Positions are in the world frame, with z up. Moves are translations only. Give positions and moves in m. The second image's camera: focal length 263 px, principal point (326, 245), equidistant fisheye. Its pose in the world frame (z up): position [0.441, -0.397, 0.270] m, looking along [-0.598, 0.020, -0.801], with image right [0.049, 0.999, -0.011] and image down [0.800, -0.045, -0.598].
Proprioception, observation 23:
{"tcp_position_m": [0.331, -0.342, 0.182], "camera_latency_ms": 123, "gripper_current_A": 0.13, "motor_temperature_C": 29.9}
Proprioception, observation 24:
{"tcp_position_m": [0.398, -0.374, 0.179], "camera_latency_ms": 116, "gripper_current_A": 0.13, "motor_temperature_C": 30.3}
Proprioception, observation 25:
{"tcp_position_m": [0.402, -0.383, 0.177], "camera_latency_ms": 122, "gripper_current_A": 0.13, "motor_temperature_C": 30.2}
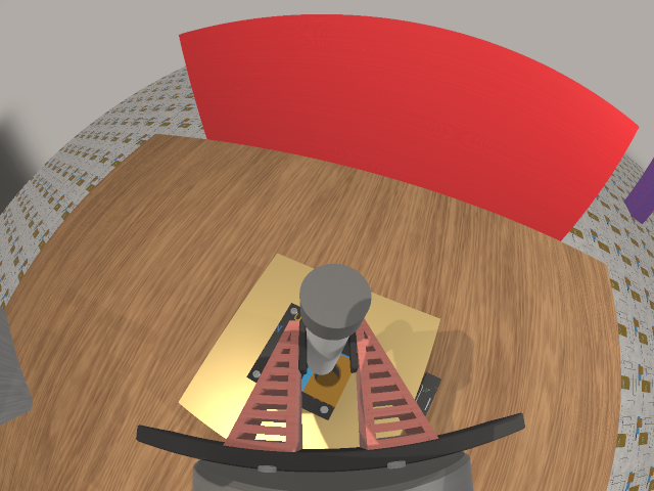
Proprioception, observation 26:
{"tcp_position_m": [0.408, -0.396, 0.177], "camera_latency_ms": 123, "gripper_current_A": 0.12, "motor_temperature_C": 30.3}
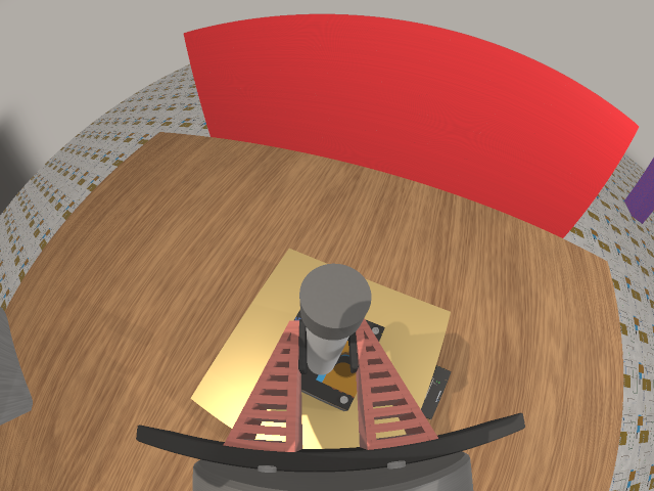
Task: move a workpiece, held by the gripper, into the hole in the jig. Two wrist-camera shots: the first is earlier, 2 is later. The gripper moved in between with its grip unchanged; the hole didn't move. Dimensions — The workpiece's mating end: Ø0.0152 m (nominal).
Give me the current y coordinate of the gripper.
-0.396 m
